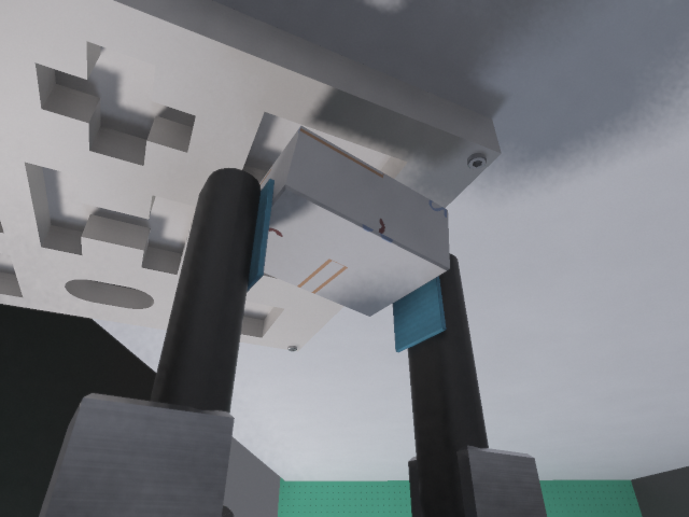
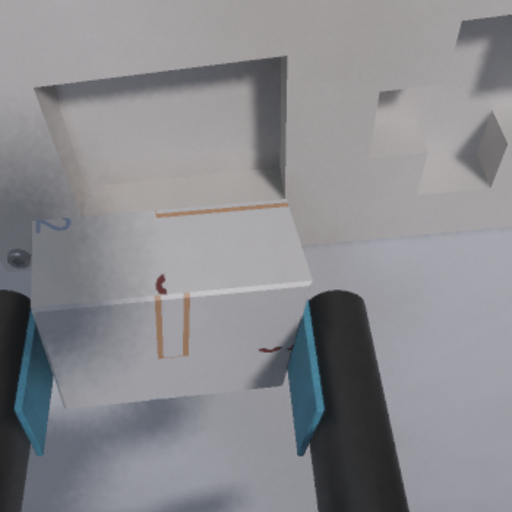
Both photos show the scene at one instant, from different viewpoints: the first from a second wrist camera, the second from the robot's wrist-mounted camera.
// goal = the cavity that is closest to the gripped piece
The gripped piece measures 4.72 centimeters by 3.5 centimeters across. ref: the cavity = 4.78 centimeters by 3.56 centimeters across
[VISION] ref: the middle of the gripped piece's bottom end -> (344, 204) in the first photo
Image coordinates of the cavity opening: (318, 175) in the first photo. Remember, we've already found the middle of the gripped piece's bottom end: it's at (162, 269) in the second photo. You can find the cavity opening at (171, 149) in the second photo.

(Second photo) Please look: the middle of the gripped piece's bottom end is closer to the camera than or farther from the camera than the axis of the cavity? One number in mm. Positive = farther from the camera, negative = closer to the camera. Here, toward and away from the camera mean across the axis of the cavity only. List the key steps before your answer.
The second photo: leading end at (162, 269), cavity at (171, 149)
The first photo: leading end at (344, 204), cavity at (318, 175)
Let g be the gap along the axis, d the offset away from the second photo's camera, and s the offset to the right in the second photo
s ≈ -1.3 mm
In the second photo it looks 24.0 mm out along the axis: 0.63 g + 0.78 d + 0.01 s = 24.0
In the first photo it looks 8.0 mm out along the axis: 0.73 g - 0.6 d - 0.33 s = 8.0
Solving: g = 21.4 mm, d = 13.5 mm
Answer: 13.5
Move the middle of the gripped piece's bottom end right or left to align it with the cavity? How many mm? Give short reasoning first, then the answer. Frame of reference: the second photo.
Leading end at (162, 269), cavity at (171, 149)
Gap along the axis ≈ 21.4 mm
Pushed straight in, it lands at (164, 198)
Its miss has a component of 6.1 px left
Scale that way ≈ 4.56 px/mm
Offset = 6.1 / 4.56 = 1.3 mm
Answer: Right, 1.3 mm
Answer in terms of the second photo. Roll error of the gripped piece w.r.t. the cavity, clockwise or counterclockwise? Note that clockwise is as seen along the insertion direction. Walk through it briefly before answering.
Across its leading end, its midline runs from (52, 280) to (270, 259)
Matched to the cavity, that would run from (55, 289) to (271, 249)
So it's rolled about 8° clockwise
Answer: Clockwise
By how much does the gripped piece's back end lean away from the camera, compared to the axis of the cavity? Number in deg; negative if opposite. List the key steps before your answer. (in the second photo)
If it were straight, the gripped piece would be seen about 50° from end-on
It's seen about 49° from end-on
Its back end leans 50 - 49 = 1° closer to the camera, so its leading end points farther from the camera
Answer: -1
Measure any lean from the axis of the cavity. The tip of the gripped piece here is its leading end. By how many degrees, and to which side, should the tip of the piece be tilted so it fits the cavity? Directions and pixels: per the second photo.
7° to the right
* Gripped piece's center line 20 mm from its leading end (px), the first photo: (336, 260)
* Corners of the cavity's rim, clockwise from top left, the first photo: (264, 111), (407, 162), (359, 222), (235, 187)
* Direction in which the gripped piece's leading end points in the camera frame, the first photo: [0.11, -0.80, 0.59]
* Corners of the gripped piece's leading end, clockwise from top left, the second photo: (36, 220), (282, 199), (261, 308), (65, 327)
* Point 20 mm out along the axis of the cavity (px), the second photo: (170, 218)
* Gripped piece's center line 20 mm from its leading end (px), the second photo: (174, 348)
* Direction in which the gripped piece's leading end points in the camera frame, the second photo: [-0.12, -0.82, 0.56]
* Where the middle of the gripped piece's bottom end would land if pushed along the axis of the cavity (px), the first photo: (344, 152)
